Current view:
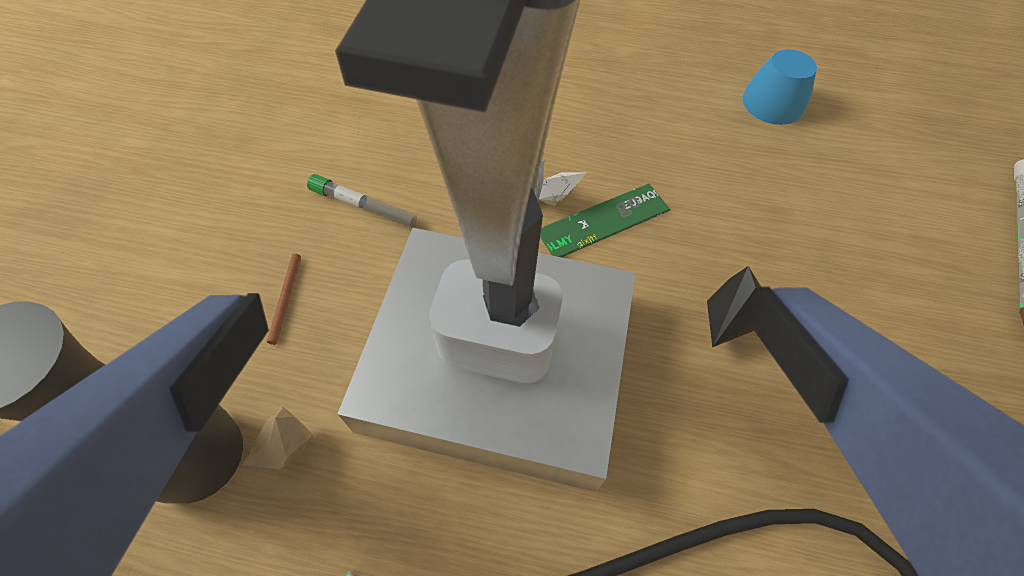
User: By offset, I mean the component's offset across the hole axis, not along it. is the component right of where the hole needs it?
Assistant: no
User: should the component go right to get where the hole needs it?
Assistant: yes
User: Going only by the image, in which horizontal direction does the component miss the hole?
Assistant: Leftward
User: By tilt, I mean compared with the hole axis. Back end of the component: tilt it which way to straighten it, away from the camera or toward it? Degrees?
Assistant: Away from the camera, 4°
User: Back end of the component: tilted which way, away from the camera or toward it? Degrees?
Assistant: Toward the camera, 4°
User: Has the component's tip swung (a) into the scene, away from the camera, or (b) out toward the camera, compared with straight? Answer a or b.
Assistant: a
